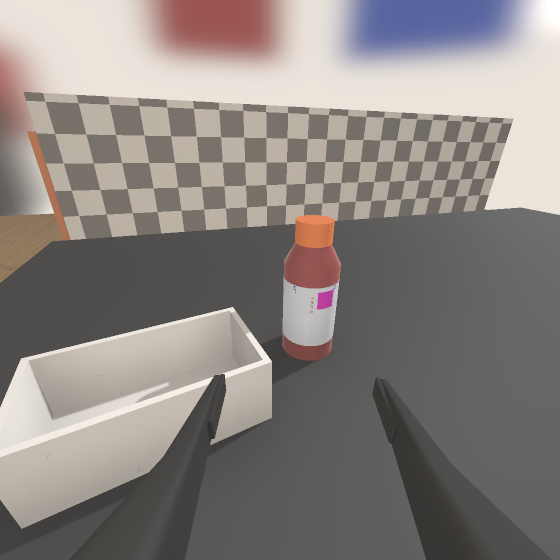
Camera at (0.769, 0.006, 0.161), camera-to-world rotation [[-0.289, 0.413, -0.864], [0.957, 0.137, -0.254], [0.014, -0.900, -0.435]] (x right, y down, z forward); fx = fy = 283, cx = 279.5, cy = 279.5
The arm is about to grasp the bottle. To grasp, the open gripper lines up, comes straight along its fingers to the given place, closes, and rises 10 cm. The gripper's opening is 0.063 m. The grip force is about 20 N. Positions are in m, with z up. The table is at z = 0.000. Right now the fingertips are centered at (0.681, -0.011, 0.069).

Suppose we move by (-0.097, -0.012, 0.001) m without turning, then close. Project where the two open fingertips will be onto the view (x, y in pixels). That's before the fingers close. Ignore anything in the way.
(270, 281) and (356, 283)

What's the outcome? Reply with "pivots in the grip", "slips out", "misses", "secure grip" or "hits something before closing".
slips out

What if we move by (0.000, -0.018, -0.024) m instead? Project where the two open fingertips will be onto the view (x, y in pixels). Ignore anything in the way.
(194, 410) and (325, 413)

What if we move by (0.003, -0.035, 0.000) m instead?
(152, 369) and (292, 372)

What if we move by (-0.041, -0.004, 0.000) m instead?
(252, 326) and (365, 329)

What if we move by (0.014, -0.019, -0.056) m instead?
(185, 478) and (315, 481)

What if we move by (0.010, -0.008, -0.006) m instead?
(196, 405) and (349, 409)

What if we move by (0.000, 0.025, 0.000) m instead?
(282, 396) and (439, 400)

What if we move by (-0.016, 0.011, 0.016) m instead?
(262, 334) and (406, 337)

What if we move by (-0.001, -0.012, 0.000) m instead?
(201, 373) and (344, 377)
